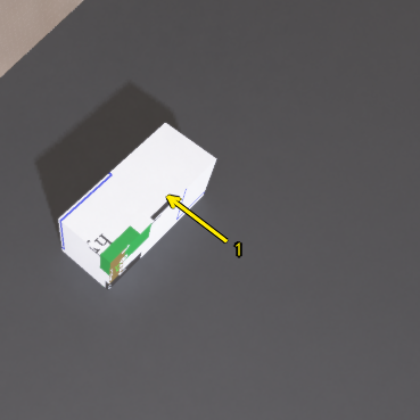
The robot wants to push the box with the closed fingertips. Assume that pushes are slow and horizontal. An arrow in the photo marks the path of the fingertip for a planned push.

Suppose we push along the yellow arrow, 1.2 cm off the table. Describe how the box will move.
It slides, and turns counterclockwise by about 35° (seen from above).
